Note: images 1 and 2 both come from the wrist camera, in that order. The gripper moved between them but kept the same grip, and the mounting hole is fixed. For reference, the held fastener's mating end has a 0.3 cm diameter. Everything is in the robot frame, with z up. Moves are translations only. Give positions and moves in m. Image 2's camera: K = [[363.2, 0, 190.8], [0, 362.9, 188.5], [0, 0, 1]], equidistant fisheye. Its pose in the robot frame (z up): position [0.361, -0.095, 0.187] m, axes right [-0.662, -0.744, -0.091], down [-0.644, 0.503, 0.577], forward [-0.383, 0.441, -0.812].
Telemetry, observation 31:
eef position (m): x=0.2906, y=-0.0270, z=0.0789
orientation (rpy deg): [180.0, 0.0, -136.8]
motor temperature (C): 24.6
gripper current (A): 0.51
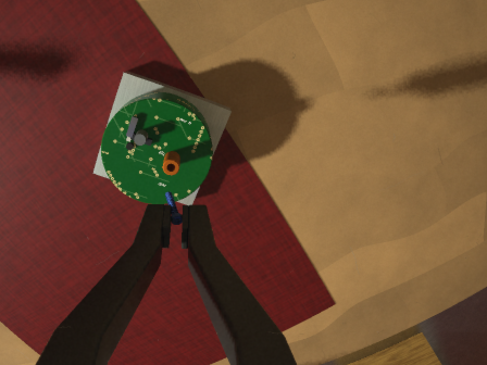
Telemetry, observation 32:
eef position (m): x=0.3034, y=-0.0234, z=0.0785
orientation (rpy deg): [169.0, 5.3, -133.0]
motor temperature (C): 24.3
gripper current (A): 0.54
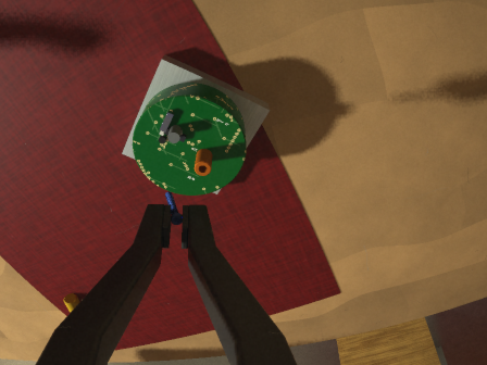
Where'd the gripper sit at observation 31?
x=0.2906, y=-0.0270, z=0.0789

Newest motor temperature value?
24.3 C

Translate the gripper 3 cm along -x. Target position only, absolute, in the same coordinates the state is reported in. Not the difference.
x=0.2734, y=-0.0234, z=0.0785
